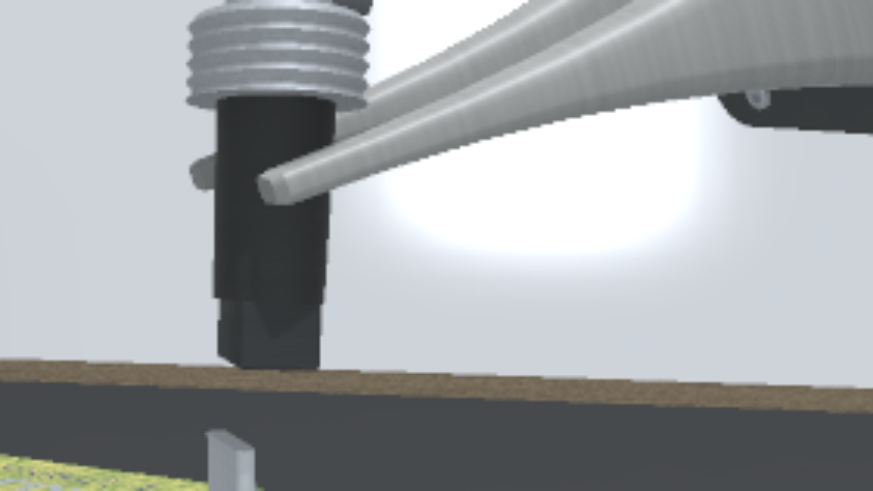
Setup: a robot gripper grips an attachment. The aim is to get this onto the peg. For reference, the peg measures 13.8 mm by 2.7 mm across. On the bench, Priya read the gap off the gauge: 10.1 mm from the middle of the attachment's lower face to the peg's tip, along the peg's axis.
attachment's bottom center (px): (265, 363)
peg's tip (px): (230, 440)
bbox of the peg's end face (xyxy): [205, 429, 257, 451]
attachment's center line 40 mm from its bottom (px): (277, 51)
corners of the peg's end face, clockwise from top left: (205, 431), (224, 429), (257, 450), (237, 451)
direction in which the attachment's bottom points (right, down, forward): [-0.04, 1.00, 0.08]
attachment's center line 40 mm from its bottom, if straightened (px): (261, 48)
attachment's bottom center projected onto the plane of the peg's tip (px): (265, 440)
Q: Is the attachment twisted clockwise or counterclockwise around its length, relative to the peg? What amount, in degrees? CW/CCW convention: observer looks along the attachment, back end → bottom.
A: clockwise, 11°
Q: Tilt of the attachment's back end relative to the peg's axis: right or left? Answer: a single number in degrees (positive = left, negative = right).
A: -3
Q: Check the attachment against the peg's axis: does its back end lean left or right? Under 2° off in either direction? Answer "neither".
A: right
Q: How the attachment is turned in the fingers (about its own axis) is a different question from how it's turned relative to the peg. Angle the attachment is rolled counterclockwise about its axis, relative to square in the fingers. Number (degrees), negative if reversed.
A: -11
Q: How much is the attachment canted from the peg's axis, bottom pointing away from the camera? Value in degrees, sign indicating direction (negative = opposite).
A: -5
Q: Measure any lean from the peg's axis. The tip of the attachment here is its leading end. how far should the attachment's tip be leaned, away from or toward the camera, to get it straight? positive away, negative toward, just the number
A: +5°
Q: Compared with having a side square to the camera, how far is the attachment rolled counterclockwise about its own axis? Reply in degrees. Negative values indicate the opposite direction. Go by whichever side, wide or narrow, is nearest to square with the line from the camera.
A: 9
